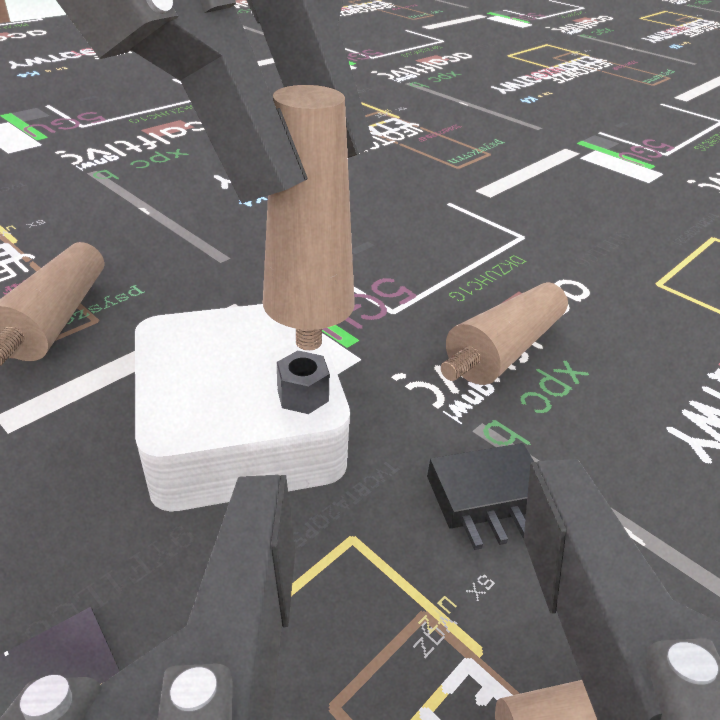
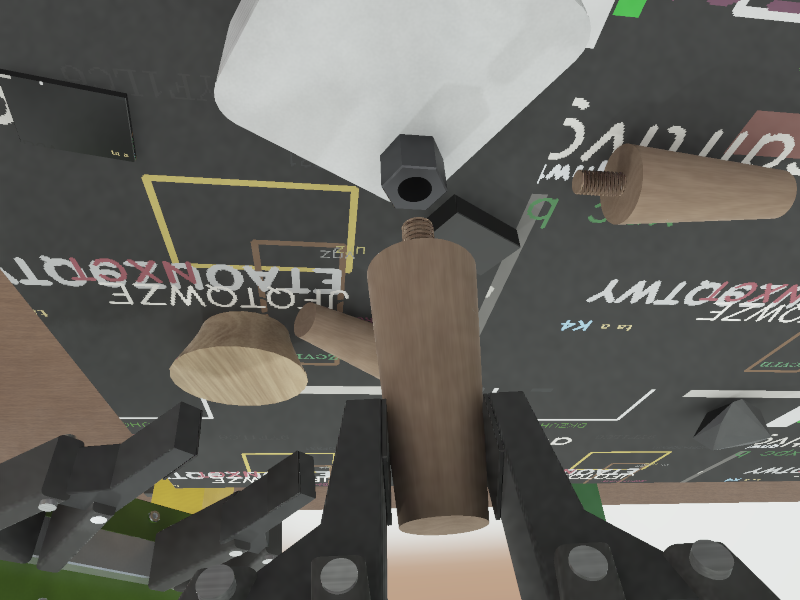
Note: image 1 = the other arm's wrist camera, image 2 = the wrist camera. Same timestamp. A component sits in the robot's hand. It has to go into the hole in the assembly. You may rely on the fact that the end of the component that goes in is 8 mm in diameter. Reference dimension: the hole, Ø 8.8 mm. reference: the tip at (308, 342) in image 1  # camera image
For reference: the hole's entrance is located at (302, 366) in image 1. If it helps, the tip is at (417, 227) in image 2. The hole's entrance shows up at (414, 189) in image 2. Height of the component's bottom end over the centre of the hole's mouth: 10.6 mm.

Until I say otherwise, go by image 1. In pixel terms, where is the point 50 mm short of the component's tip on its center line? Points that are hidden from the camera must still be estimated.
(309, 181)

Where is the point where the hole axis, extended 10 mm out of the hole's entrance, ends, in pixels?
(302, 341)

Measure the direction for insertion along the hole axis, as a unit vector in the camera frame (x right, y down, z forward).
[-0.05, 0.77, 0.64]

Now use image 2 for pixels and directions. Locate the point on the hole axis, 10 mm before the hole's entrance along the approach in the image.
(417, 218)

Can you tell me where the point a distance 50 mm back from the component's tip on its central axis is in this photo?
(434, 417)

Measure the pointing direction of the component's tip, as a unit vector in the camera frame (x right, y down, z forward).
[-0.04, -0.83, 0.55]

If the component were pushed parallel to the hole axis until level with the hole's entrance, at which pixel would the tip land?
(414, 196)

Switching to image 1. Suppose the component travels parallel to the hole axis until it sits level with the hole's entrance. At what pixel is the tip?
(308, 370)

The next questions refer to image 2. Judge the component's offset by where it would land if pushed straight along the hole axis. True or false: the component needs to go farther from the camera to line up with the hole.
False

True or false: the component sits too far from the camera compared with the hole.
True
